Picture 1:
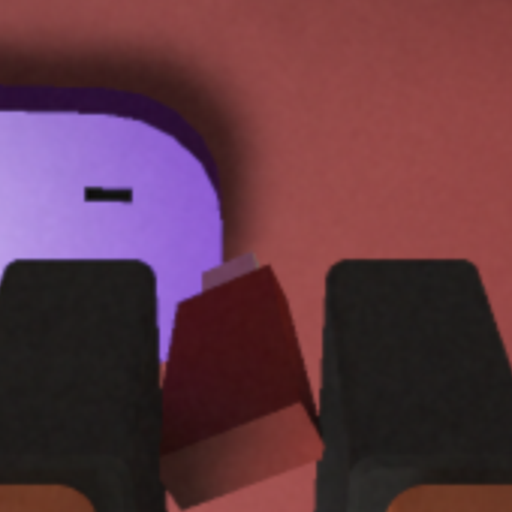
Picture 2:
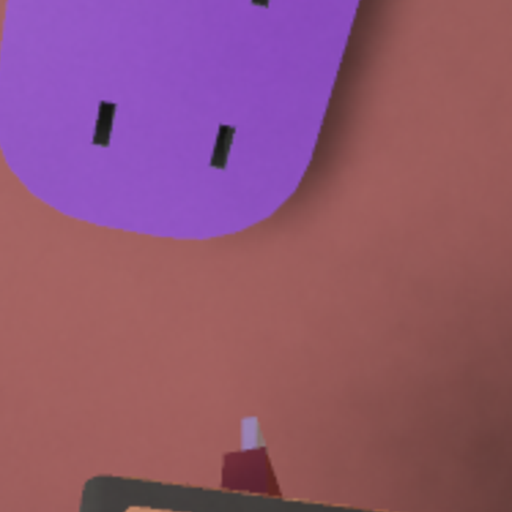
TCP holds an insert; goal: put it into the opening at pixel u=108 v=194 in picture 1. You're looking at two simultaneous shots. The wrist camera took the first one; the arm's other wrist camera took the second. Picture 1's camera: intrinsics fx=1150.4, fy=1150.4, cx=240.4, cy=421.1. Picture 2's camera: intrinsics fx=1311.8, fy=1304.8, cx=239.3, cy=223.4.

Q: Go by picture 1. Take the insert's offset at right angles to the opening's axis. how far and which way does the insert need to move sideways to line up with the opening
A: 12 mm left
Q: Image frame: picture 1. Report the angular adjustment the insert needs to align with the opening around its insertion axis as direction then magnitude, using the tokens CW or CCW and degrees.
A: CW 26.8
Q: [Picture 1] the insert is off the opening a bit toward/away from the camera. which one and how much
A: toward, 7 mm
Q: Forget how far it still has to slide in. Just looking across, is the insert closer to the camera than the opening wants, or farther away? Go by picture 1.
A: closer
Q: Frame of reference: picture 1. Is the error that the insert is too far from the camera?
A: No
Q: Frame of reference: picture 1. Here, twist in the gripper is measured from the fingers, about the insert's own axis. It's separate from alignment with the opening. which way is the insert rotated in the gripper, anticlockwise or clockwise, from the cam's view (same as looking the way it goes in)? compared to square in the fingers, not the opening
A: anticlockwise
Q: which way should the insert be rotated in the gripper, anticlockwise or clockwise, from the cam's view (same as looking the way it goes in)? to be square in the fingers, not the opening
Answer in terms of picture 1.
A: clockwise
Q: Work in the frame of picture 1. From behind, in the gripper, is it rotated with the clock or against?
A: against
